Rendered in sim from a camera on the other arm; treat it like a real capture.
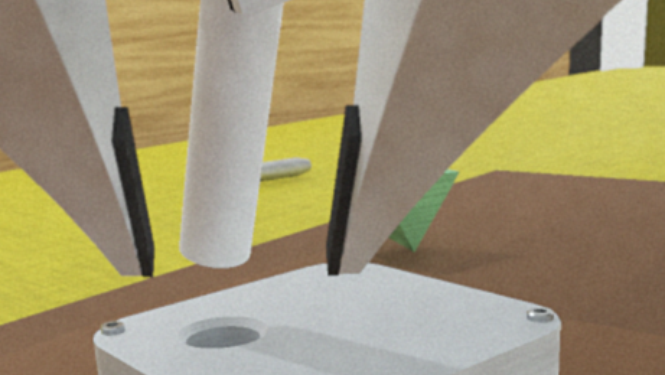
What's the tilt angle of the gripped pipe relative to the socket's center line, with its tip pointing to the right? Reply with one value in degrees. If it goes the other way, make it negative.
-10
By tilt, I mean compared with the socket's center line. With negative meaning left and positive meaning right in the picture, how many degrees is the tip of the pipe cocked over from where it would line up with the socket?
-10°
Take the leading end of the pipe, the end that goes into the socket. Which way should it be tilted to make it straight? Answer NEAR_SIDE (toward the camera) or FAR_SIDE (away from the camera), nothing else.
NEAR_SIDE
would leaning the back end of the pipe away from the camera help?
yes
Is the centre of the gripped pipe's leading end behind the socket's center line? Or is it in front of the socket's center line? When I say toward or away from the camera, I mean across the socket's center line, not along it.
behind
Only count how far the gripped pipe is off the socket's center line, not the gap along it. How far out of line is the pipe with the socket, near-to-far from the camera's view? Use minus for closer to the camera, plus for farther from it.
+3.5 mm
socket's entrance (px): (222, 331)
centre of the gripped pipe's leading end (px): (214, 250)
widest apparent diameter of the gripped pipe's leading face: 71 px
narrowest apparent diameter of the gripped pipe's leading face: 33 px
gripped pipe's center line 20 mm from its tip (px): (226, 143)
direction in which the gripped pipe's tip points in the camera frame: [-0.12, 0.86, 0.50]
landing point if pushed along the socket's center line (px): (221, 325)
